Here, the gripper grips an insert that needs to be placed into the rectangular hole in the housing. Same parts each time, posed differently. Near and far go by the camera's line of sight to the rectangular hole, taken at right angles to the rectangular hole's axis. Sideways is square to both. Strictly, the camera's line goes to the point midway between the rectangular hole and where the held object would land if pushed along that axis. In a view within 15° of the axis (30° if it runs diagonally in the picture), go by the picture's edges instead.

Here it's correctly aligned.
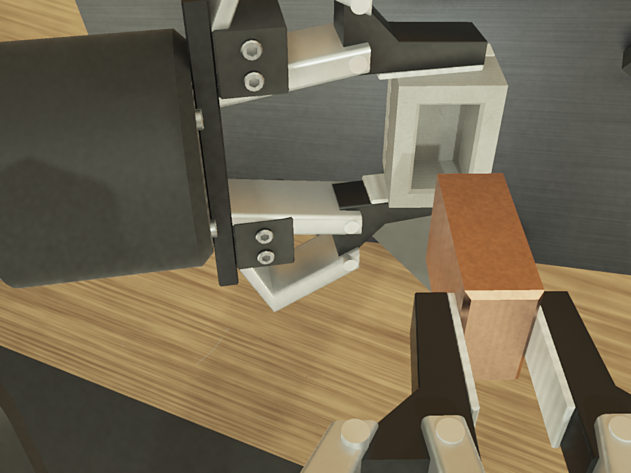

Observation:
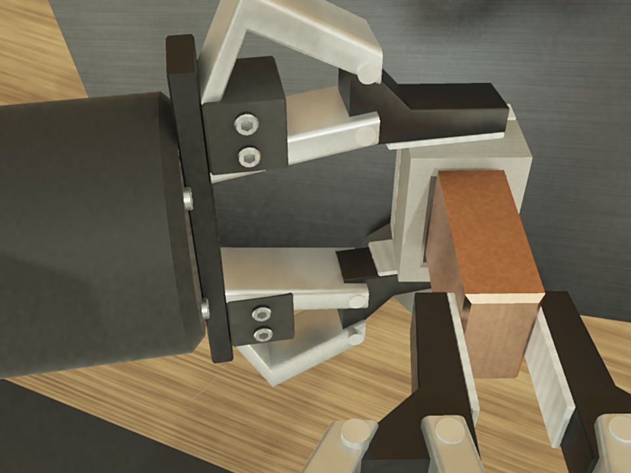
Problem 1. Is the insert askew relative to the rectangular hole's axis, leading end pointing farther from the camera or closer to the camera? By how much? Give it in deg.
closer, 2°
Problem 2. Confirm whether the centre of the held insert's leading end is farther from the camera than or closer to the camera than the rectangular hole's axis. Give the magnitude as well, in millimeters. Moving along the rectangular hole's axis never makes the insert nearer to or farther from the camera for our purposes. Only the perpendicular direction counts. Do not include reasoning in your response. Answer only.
closer, 4.6 mm
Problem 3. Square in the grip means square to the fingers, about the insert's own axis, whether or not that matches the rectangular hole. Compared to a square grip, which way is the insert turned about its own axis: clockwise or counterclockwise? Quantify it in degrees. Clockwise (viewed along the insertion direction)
0°

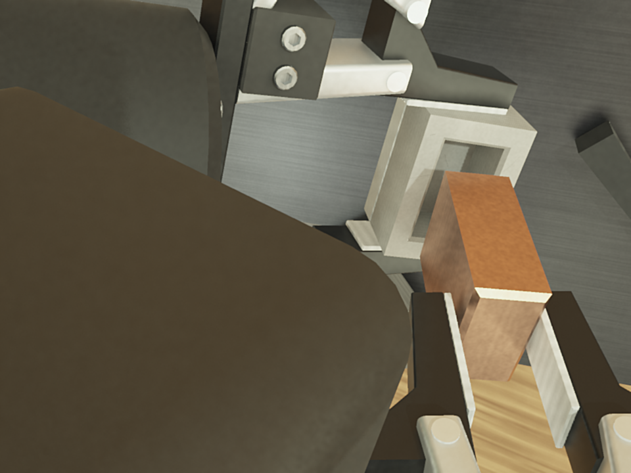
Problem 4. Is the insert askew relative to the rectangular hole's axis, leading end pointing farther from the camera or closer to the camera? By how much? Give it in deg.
closer, 2°
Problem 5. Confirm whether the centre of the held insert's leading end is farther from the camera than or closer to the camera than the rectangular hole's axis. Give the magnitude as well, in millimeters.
farther, 0.9 mm
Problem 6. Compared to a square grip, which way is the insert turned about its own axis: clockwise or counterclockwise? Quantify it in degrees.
clockwise, 7°

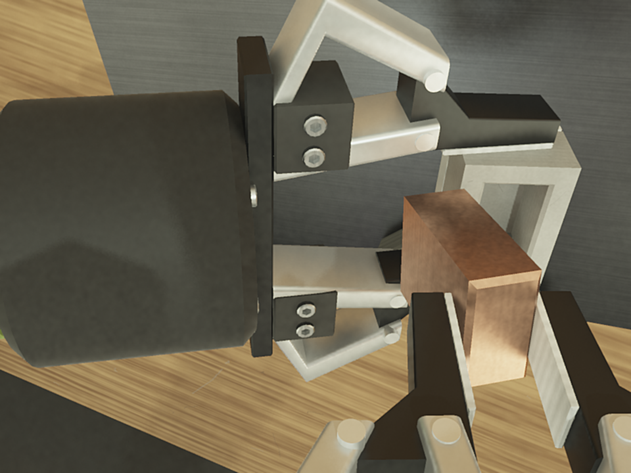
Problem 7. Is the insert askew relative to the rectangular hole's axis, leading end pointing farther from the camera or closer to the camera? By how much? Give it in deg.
farther, 7°
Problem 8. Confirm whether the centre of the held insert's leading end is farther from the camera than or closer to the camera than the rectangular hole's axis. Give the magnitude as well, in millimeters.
closer, 8.4 mm
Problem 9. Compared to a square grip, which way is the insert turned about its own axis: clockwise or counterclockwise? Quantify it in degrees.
counterclockwise, 1°

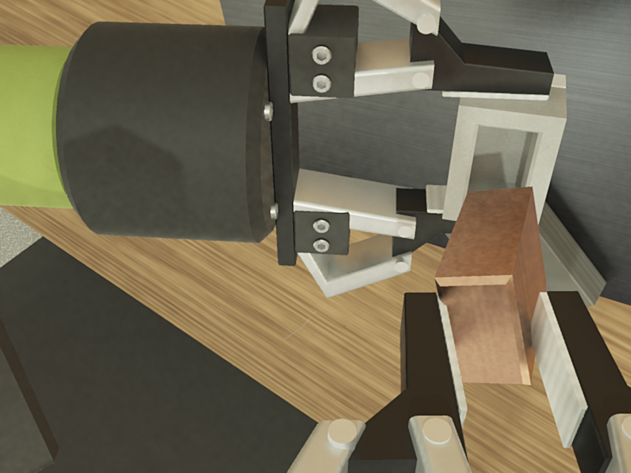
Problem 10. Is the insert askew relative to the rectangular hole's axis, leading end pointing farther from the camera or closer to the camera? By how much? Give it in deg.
farther, 9°
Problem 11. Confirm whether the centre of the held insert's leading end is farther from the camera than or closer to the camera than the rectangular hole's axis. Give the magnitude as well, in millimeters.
closer, 3.5 mm
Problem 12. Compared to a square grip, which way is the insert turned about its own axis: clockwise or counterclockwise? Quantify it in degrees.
counterclockwise, 16°

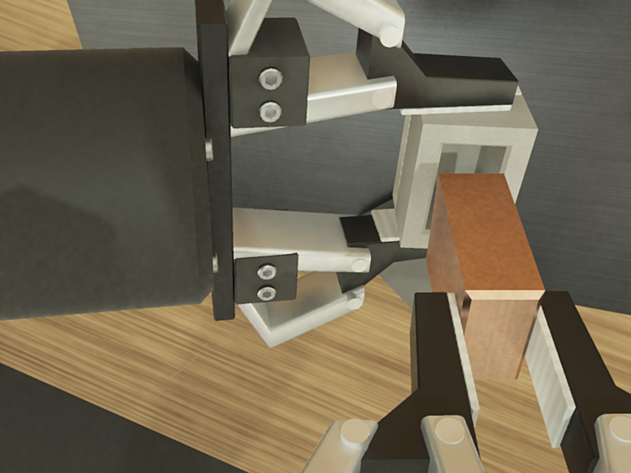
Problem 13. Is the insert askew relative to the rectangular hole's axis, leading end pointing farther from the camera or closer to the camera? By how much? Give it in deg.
0°
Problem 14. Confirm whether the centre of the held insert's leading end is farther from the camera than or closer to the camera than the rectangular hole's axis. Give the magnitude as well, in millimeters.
closer, 2.6 mm
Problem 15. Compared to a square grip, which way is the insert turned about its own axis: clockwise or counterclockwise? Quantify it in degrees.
0°

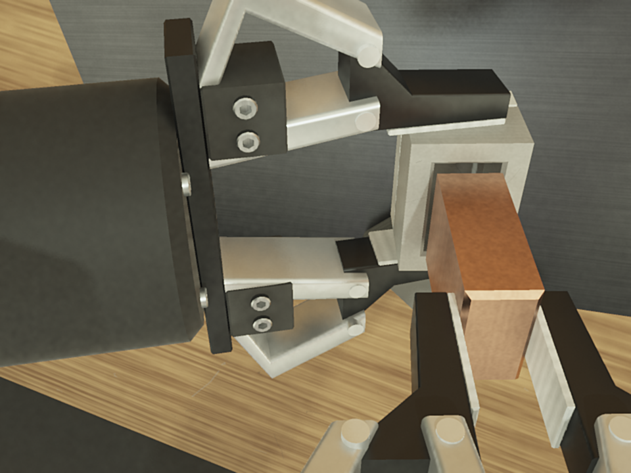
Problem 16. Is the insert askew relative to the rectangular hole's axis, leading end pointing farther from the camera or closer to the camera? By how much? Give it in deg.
0°
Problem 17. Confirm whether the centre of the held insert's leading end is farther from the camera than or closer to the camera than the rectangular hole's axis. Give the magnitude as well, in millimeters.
closer, 0.1 mm
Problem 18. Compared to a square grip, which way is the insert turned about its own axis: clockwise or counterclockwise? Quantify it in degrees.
0°

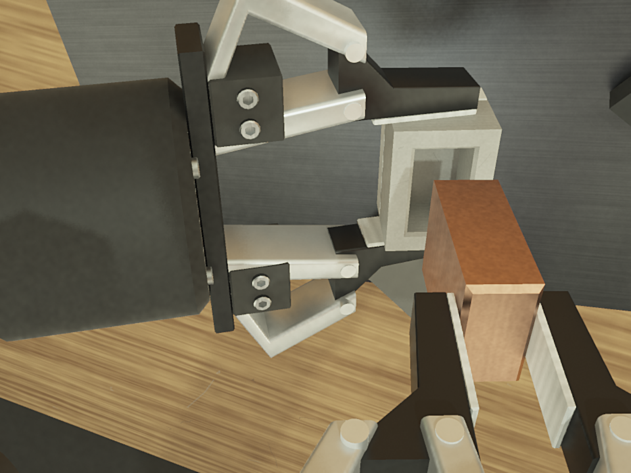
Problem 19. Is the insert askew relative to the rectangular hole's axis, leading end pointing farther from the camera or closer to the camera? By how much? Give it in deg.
farther, 2°
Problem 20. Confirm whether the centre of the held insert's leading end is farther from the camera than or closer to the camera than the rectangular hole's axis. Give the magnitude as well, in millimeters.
closer, 5.1 mm
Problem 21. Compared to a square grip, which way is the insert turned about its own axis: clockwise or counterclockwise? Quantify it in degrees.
clockwise, 1°
